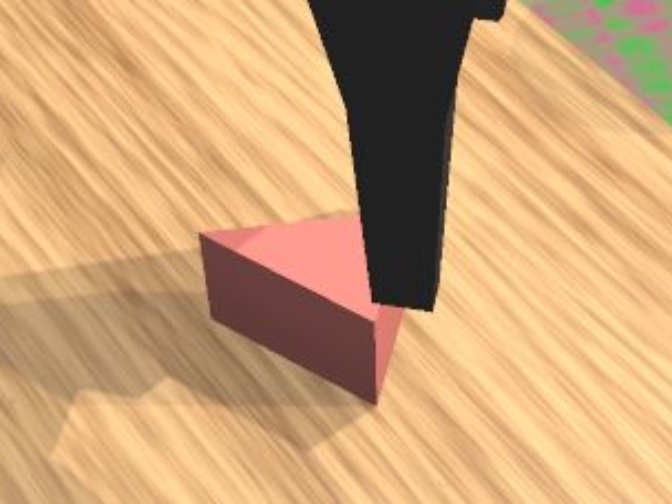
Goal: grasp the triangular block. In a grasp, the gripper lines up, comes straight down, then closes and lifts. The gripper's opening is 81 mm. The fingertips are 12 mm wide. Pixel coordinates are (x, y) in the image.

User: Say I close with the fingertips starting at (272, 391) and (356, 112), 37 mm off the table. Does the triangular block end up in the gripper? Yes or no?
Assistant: No
